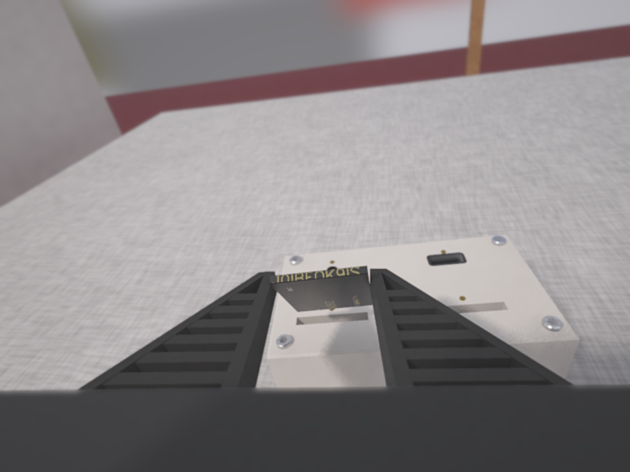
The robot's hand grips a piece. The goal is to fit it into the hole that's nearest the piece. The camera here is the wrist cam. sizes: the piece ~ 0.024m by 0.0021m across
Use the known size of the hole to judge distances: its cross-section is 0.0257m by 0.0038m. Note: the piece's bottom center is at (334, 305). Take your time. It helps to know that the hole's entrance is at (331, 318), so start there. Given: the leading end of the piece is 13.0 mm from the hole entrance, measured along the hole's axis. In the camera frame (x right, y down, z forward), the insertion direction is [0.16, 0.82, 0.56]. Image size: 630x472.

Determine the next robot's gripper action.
Tilt the piece's upper end 5.1 degrees right and 30.6 degrees farther from the camera, pivoting on its bottom. Move the piece 1.7 mm left and 6.9 mm farther from the camera. Then guide it straight in.
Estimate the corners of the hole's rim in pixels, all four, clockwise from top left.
(296, 317), (367, 311), (368, 319), (295, 325)
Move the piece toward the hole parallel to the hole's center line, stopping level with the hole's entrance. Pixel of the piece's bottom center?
(339, 332)
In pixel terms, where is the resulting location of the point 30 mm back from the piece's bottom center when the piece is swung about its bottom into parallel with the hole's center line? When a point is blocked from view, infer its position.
(320, 227)
